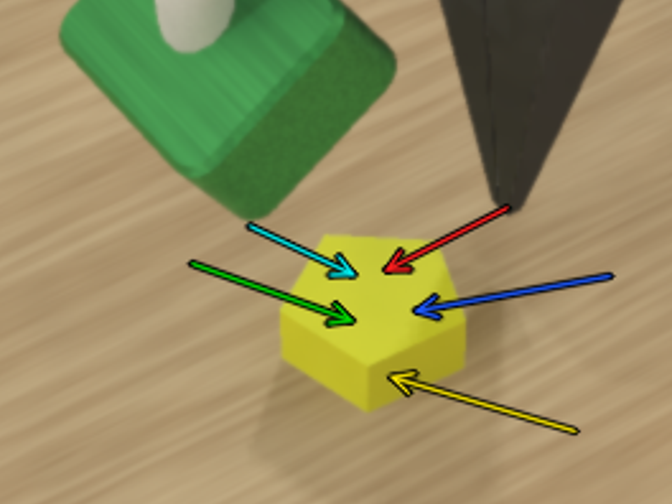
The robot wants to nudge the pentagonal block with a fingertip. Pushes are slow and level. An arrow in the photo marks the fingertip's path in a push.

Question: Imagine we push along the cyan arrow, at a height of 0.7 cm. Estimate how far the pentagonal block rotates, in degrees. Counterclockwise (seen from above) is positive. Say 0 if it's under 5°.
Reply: -16
